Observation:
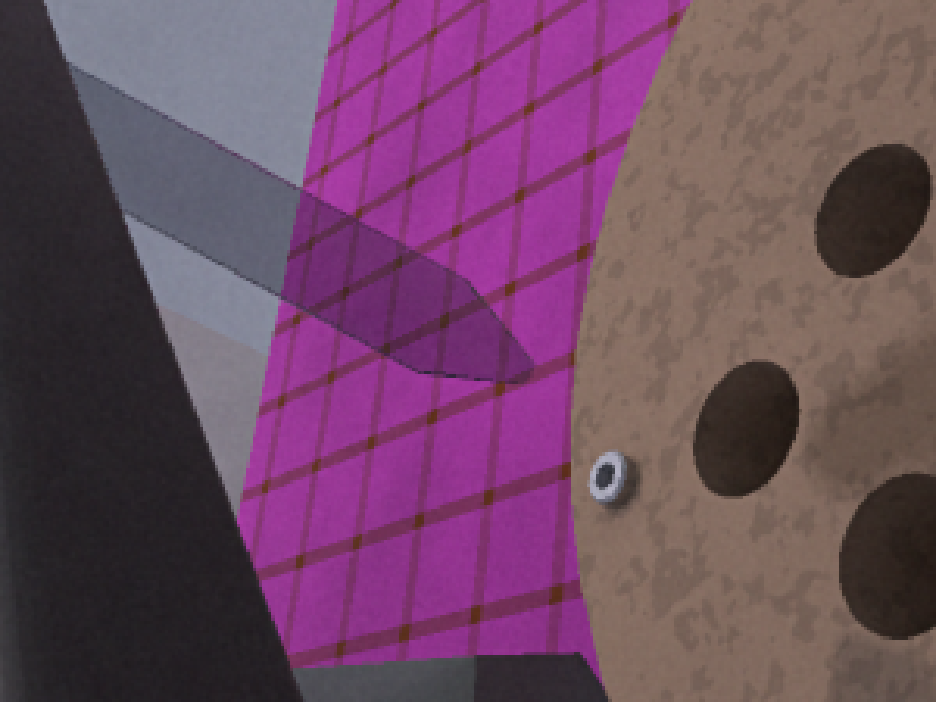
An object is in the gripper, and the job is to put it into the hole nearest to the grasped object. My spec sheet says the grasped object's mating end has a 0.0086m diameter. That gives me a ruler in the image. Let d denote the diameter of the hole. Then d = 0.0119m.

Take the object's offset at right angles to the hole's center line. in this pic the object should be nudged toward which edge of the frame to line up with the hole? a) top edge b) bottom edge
a

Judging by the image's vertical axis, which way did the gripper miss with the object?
Down

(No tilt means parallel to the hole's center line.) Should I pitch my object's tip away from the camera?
Yes.

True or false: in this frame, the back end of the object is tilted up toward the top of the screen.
True

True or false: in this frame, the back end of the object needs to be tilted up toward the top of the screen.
False

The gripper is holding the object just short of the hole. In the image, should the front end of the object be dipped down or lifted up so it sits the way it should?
up

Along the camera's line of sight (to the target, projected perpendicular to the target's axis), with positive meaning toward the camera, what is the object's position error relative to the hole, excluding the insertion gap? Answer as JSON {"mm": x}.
{"mm": 2}
